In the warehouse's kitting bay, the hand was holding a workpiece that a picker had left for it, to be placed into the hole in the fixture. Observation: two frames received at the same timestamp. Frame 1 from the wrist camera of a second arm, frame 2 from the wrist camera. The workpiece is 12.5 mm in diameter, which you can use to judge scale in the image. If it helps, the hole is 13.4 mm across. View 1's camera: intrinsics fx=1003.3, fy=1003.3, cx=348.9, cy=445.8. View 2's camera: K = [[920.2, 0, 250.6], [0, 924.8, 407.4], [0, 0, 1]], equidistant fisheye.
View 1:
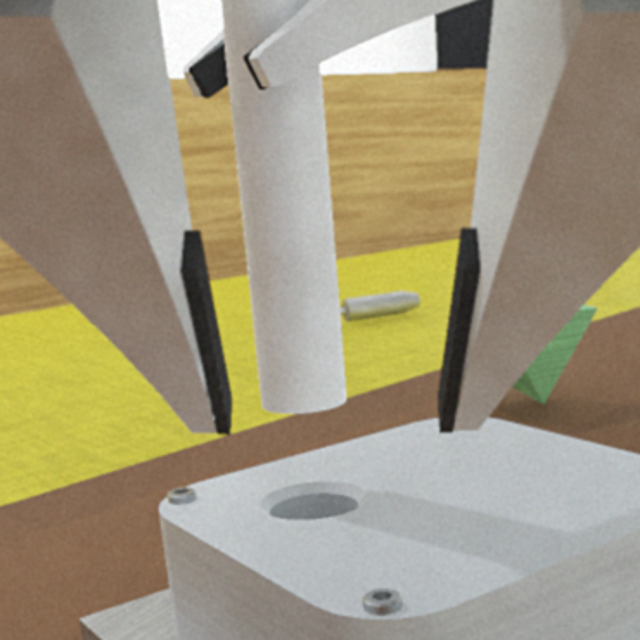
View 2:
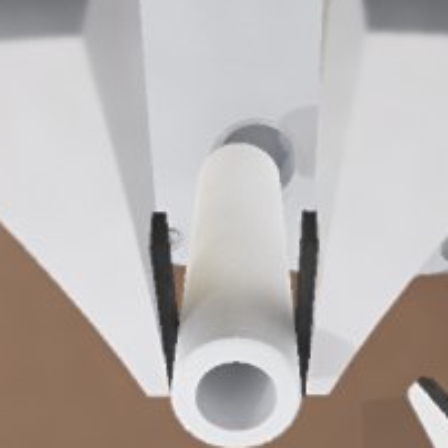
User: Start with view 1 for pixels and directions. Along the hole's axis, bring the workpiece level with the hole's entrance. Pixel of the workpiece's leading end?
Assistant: (312, 492)
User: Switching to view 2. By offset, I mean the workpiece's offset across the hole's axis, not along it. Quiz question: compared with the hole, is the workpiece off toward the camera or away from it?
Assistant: Toward it
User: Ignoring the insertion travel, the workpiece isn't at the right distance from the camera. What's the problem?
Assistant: It's too close to the camera.
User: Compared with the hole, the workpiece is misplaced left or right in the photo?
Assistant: Left
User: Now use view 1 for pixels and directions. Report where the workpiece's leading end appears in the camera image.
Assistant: (304, 402)
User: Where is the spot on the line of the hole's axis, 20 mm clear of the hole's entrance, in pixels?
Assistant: (301, 367)
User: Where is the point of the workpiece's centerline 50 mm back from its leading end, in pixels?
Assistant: (271, 37)
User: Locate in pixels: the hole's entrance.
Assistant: (313, 499)
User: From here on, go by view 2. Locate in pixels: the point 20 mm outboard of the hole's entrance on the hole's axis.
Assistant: (258, 206)
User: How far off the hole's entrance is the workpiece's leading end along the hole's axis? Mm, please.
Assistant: 14.1 mm
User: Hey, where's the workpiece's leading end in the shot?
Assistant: (239, 181)
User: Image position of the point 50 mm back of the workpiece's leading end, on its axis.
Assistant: (236, 342)
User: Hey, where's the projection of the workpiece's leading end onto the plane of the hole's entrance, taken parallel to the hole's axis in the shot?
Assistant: (239, 154)
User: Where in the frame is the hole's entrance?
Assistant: (256, 164)
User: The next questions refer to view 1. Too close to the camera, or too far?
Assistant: Too far.
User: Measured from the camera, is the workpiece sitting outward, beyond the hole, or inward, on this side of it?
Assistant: Outward
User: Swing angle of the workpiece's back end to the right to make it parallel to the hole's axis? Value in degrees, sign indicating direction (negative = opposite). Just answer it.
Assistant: 0
